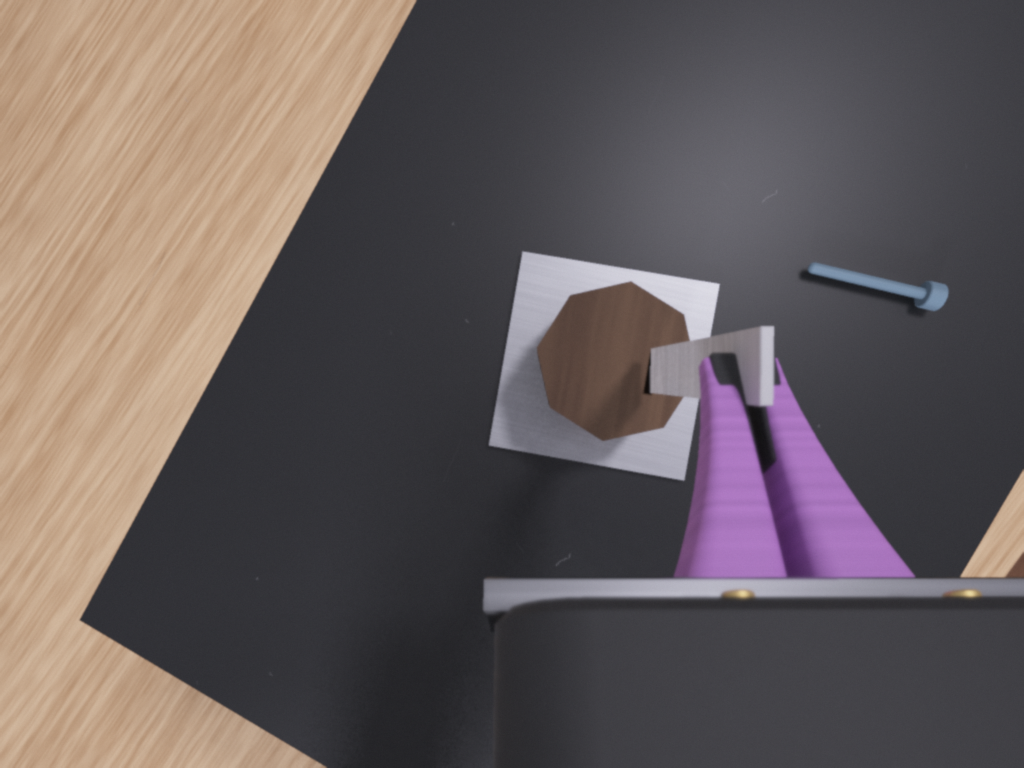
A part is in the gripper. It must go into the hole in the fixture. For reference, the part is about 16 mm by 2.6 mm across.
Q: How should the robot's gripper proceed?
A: Tilt the part's back end 2.4 degrees left, pivoting on its leading end. Roll it 10.0 degrees clockwise, as seen from its back end. Move the part 1.0 mm right and 0.6 mm down in the image. Then slide it straight in.
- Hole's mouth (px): (650, 373)
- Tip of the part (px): (654, 370)
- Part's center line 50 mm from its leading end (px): (695, 369)
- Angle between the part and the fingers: 59.4 degrees
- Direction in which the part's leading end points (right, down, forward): [0.00, -0.02, 1.00]
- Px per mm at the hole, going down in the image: 2.6
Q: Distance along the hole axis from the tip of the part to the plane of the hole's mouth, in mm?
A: Unclear from nearly end-on: roughly 0 to 16 mm. A side view would settle it.
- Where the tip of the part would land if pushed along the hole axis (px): (648, 371)
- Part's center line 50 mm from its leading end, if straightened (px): (688, 366)
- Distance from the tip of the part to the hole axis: 1.2 mm
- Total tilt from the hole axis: 2.6 degrees
